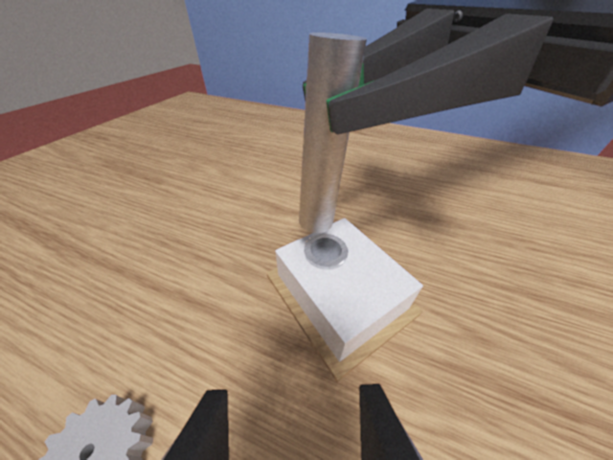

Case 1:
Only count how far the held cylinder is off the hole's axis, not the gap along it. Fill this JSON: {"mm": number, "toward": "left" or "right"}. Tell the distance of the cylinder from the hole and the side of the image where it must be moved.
{"mm": 10, "toward": "right"}
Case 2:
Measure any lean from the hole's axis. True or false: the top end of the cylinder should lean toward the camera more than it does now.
True
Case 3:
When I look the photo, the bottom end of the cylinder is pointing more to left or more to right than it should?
left
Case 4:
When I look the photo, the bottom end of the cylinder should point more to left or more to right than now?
right
